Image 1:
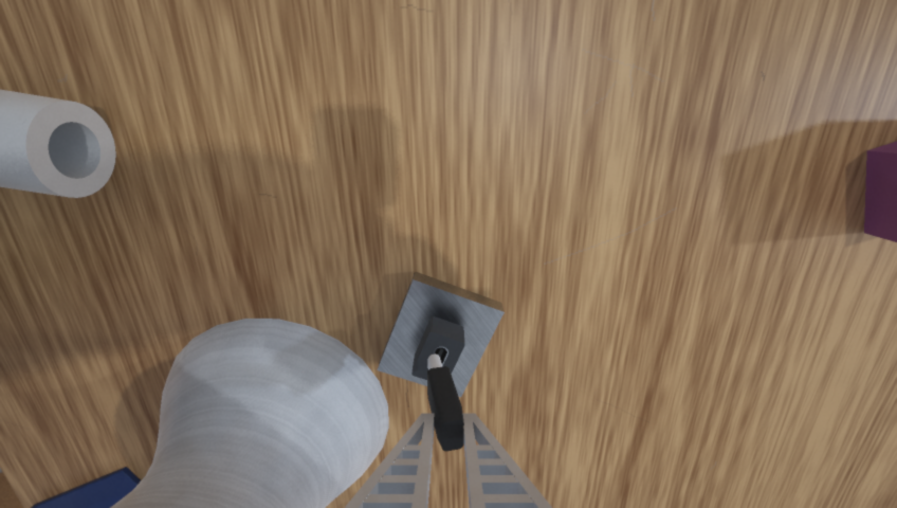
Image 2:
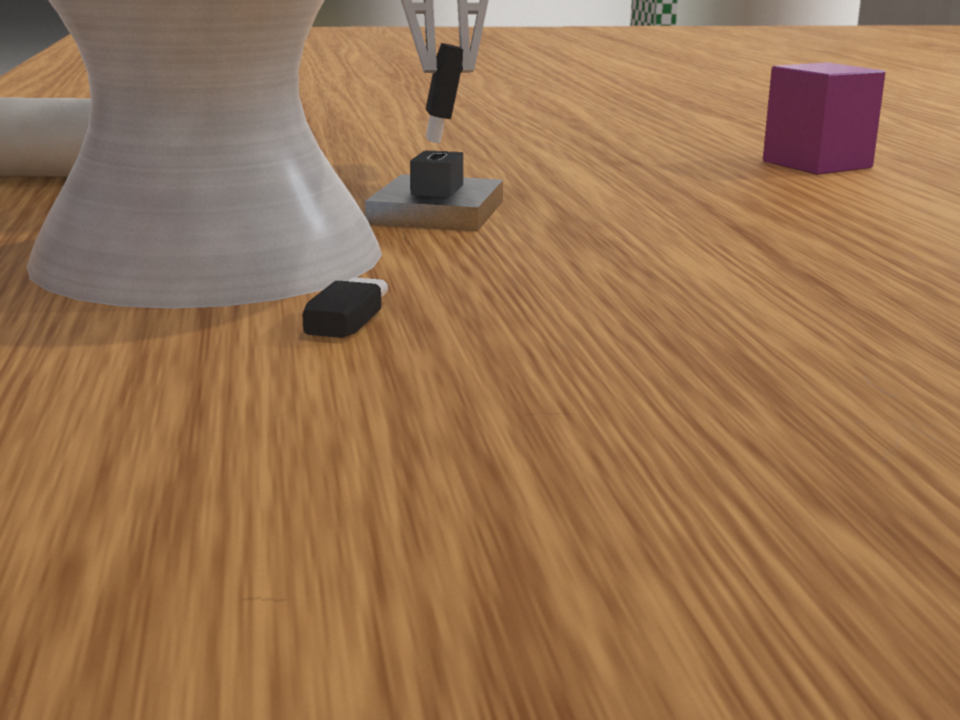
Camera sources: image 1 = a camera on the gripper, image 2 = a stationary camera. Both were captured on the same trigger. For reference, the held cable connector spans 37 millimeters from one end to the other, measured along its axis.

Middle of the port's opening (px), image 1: (437, 359)
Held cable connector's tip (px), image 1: (433, 366)
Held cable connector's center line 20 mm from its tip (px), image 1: (443, 399)
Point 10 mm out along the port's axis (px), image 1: (437, 374)
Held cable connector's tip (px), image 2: (432, 139)
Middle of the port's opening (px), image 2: (437, 156)
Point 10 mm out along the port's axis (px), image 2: (437, 131)
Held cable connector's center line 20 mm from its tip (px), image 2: (443, 90)
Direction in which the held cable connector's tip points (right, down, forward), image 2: [-0.22, 0.92, 0.32]
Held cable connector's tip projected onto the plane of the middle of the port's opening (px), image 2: (432, 156)
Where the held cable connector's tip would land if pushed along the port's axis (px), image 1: (434, 357)
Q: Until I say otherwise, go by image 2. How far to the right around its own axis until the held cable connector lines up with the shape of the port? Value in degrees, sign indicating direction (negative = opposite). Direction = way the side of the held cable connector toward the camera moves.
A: -22
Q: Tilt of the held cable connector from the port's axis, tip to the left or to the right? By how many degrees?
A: 12 degrees left
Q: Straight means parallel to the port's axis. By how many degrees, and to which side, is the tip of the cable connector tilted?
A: 12° to the left
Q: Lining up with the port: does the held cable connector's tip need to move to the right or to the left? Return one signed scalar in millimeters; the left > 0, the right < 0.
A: -1.7
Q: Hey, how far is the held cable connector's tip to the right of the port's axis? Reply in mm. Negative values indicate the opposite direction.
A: -1.7
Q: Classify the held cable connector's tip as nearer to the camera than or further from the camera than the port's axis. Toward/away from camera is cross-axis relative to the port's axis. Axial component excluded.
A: Further
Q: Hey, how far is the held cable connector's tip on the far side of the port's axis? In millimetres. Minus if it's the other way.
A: 0.9
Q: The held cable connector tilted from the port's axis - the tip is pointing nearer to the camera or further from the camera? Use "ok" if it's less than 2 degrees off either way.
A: ok
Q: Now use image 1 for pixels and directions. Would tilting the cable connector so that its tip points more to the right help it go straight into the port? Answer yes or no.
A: yes
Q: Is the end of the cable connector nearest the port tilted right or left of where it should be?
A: left
